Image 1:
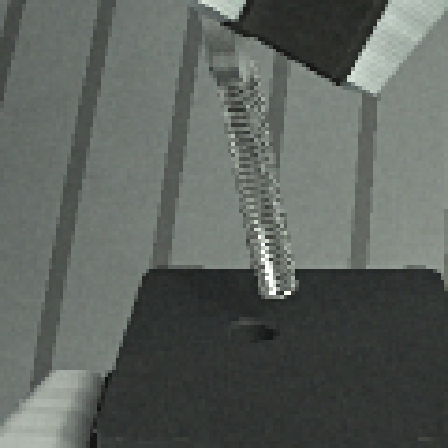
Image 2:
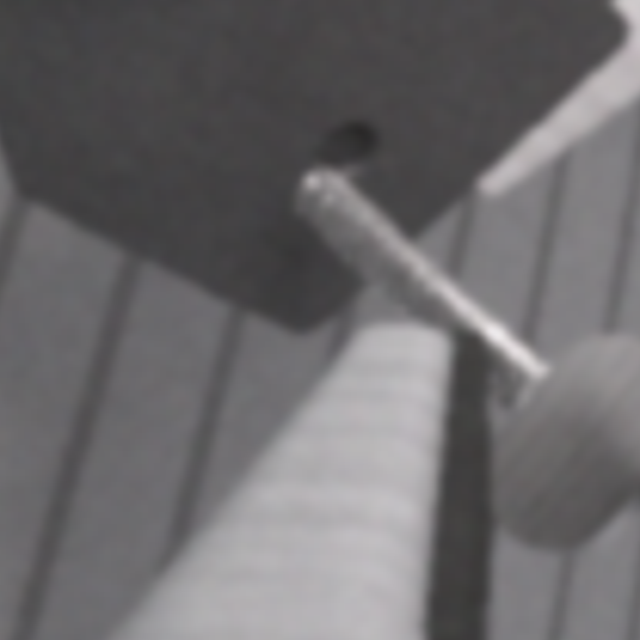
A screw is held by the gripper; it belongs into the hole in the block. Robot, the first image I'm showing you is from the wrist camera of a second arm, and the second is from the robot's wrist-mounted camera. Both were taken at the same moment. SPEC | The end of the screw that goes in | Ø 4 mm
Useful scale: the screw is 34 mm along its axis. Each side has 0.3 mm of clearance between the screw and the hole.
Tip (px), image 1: (277, 288)
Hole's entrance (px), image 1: (253, 330)
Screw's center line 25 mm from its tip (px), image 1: (233, 57)
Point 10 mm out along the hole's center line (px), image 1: (252, 234)
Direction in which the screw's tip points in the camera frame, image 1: [0.15, 0.91, 0.39]
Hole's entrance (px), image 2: (346, 151)
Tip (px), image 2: (317, 192)
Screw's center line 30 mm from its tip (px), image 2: (600, 456)
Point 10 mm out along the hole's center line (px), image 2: (398, 243)
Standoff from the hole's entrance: 3.4 mm
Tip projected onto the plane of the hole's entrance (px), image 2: (300, 161)
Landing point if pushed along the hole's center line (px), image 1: (277, 319)
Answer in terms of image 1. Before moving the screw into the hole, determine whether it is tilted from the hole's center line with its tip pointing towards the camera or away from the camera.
Away
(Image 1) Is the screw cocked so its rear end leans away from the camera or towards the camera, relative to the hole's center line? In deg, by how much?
Towards, 12 degrees
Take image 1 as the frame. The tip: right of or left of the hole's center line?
Right
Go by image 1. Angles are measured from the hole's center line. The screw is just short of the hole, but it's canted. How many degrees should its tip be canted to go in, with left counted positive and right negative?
+9°
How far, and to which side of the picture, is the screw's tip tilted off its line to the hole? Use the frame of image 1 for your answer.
9° to the right
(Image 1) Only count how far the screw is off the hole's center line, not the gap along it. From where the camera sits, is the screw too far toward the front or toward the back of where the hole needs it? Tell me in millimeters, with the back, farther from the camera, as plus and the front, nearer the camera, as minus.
+2.5 mm
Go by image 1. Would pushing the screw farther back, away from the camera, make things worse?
Yes
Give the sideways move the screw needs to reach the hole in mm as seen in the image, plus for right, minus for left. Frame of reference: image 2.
+3.2 mm
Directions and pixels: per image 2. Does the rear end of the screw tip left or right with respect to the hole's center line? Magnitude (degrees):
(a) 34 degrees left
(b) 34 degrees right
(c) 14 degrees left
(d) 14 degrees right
d
